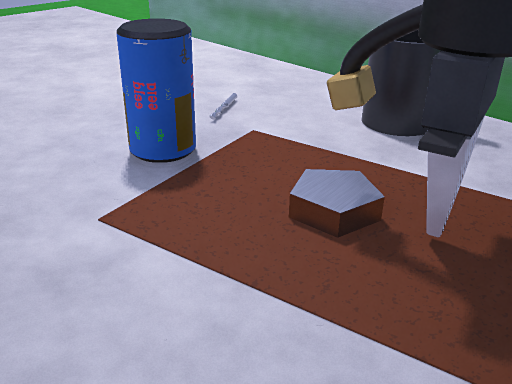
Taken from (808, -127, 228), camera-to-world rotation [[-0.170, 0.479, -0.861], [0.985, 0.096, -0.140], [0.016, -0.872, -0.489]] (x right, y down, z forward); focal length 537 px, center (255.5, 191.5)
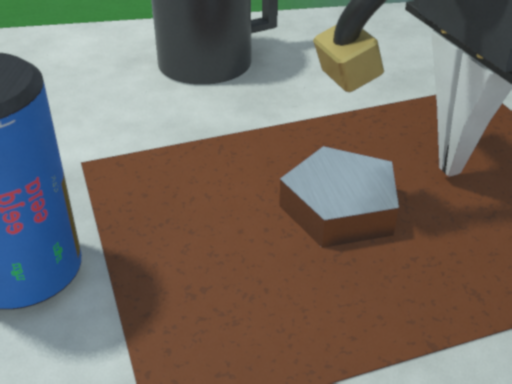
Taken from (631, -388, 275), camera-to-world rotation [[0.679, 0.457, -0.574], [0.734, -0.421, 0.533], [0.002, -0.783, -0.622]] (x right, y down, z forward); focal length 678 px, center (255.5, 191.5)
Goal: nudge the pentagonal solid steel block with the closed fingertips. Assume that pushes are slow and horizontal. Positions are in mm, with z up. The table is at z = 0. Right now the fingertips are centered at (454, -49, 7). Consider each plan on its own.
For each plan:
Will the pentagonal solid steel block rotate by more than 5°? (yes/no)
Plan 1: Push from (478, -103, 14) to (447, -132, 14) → yes
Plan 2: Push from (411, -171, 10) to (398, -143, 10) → yes
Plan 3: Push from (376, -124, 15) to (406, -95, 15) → yes
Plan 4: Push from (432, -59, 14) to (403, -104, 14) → yes
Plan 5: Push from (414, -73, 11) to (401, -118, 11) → yes
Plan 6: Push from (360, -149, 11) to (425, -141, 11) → yes
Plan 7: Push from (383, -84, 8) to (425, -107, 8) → yes
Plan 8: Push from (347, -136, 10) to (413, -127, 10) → no
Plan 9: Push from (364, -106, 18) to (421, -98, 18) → yes
